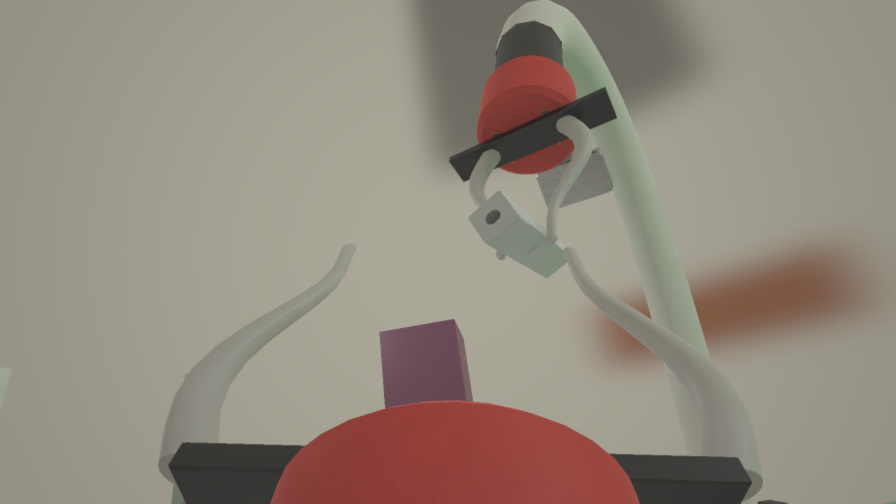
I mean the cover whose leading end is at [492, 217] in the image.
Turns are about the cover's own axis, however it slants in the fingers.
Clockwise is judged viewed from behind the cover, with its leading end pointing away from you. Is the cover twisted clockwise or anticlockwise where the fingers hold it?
Clockwise

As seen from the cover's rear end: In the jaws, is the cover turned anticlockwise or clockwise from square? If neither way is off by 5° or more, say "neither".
Clockwise

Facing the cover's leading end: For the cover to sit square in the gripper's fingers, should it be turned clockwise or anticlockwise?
Clockwise

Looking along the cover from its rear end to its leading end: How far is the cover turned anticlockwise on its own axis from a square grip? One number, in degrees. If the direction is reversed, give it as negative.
-24
